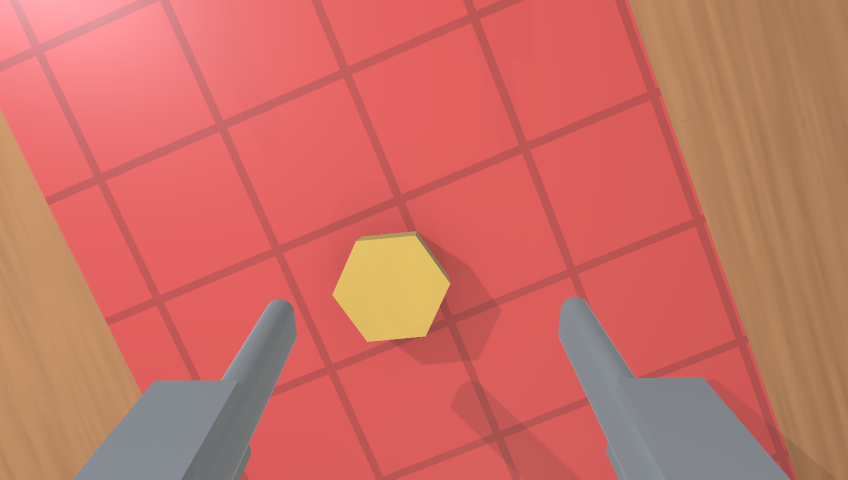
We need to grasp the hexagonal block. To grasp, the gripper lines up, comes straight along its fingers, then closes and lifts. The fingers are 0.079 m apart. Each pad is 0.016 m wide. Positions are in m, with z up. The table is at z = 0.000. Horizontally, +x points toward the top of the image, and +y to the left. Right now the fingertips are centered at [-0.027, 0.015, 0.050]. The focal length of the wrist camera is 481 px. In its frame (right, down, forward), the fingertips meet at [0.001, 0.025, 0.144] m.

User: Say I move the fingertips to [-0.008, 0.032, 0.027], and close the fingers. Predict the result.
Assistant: The fingers miss it, and close on air.
